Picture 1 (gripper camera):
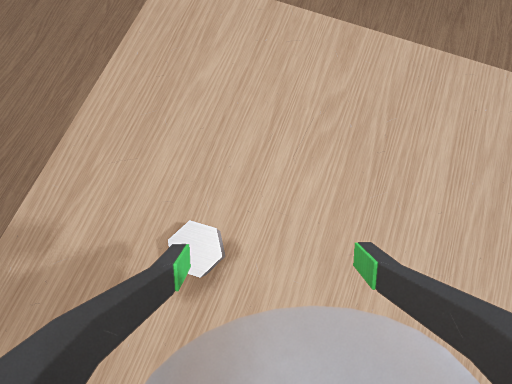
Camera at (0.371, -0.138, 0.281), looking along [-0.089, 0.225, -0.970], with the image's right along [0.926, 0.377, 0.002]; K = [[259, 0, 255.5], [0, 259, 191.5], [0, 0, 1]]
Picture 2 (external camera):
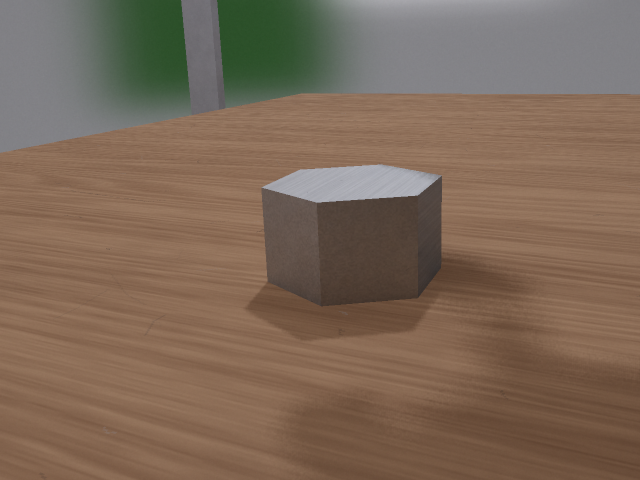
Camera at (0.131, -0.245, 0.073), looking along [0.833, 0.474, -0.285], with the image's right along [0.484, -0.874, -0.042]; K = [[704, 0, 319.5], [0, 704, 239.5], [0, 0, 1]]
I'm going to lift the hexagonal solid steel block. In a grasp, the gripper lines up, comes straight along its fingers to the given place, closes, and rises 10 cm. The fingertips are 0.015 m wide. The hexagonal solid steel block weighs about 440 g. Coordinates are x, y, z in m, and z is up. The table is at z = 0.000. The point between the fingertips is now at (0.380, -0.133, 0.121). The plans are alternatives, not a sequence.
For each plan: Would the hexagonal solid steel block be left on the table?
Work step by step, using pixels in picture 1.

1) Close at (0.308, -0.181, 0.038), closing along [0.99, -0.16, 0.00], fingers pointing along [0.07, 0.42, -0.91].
Open fingertips: (128, 245) and (217, 305)
Their height above the table: 0.038 m
Way in: clear.
Between the pads: nothing. They close 0.009 m short of it.
Answer: Yes

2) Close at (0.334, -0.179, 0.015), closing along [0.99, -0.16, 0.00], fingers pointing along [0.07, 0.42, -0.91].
Open fingertips: (163, 255) and (247, 310)
Their height above the table: 0.015 m
Way in: clear.
The fingers overlap it by 0.015 m from their tips.
They meet a corner or a slope.
That's too steep for friction to hold.
Answer: Yes

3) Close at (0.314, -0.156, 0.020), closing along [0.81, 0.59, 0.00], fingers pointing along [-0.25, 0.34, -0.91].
Open fingertips: (144, 264) and (243, 239)
Their height above the table: 0.020 m
Way in: clear.
The fingers overlap it by 0.014 m from their tips.
Width at the pads: 0.046 m
Once gripped, the pads press on it head-on.
Weight: about 440 g
Center of mass: (198, 248)
The pads can hold that.
Answer: No

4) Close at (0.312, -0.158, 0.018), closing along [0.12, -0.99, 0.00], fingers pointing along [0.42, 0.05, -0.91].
Open fingertips: (175, 303) and (207, 205)
Their height above the table: 0.018 m
Way in: clear.
The fingers overlap it by 0.016 m from their tips.
Width at the pads: 0.047 m
Once gripped, the pads press on it head-on.
Weight: about 440 g
Center of mass: (198, 248)
The pads can hold that.
Answer: No

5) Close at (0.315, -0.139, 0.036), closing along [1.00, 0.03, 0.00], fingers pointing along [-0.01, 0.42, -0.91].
Open fingertips: (151, 216) and (248, 253)
Their height above the table: 0.036 m
Way in: clear.
Between the pads: nothing. They close 0.004 m short of it.
Answer: Yes

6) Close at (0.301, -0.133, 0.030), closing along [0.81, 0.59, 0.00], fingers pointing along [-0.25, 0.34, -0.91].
Open fingertips: (139, 236) and (239, 211)
Their height above the table: 0.030 m
Way in: clear.
The fingers overlap it by 0.003 m from their tips.
They meet a corner or a slope.
That's too steep for friction to hold.
Answer: Yes
